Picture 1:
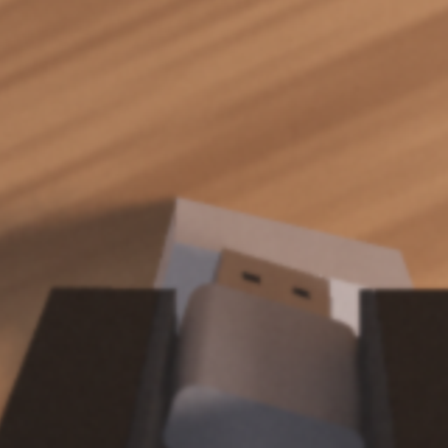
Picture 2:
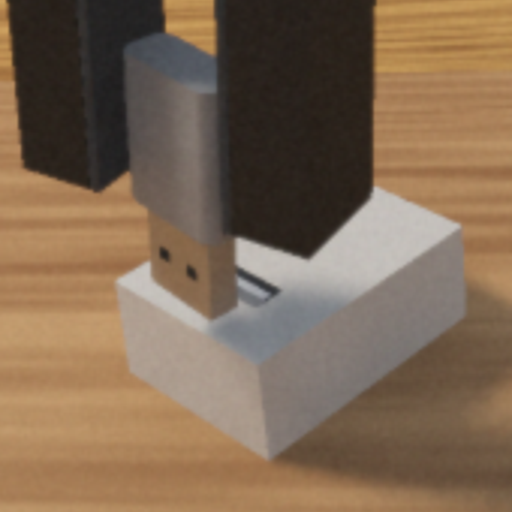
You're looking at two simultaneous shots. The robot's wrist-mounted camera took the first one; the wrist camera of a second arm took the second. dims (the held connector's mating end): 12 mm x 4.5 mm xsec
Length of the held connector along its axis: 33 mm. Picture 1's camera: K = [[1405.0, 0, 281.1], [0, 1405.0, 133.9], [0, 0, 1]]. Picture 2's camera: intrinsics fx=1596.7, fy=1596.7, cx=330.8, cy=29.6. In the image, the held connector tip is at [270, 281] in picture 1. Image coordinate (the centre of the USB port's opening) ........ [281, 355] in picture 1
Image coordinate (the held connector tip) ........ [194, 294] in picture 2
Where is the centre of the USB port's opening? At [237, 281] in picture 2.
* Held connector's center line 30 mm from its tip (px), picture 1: [264, 427]
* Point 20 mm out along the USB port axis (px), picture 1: [291, 441]
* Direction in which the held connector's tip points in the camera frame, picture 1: [0.01, -0.32, 0.95]
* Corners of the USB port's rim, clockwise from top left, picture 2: [191, 273], [219, 255], [283, 290], [255, 308]
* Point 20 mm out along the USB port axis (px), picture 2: [221, 151]
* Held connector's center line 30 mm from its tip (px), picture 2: [185, 81]
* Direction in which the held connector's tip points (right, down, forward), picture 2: [0.00, 0.90, 0.44]
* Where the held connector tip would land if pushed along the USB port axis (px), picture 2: [199, 333]
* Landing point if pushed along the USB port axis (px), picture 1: [268, 260]
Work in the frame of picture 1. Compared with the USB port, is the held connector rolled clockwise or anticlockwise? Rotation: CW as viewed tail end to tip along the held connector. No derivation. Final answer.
Clockwise
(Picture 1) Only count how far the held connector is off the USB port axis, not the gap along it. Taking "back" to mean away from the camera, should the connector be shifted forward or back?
back
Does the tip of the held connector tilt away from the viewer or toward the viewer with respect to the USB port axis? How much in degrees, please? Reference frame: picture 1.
Toward, 2°
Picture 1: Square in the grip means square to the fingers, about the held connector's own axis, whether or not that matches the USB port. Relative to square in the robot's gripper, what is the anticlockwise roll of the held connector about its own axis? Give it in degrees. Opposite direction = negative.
-18
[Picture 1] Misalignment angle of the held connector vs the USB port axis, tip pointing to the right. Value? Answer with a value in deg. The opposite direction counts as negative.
4
